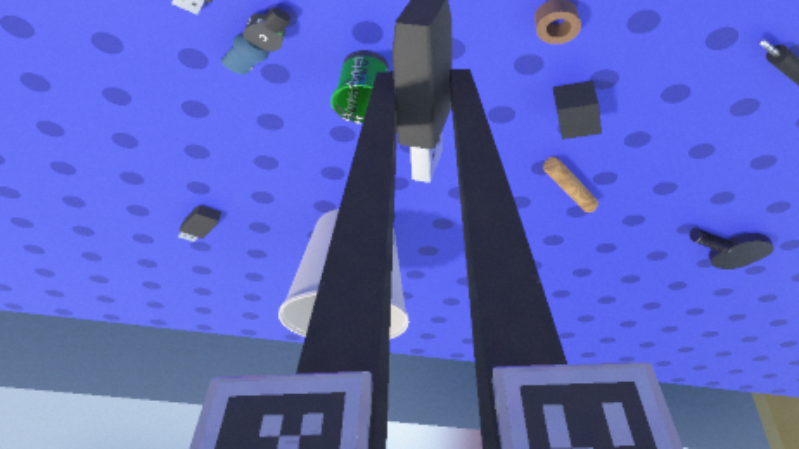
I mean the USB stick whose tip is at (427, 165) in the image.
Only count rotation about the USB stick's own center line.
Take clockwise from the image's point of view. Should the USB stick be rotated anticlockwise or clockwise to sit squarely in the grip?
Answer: anticlockwise
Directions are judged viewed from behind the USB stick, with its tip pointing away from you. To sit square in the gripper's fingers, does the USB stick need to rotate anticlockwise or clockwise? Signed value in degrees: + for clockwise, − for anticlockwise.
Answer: -17
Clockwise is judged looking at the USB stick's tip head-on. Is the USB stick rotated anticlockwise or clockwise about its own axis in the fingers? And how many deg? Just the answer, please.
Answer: 17° anticlockwise
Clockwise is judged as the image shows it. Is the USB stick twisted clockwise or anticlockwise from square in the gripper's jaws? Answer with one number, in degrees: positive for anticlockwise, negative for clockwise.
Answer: -17
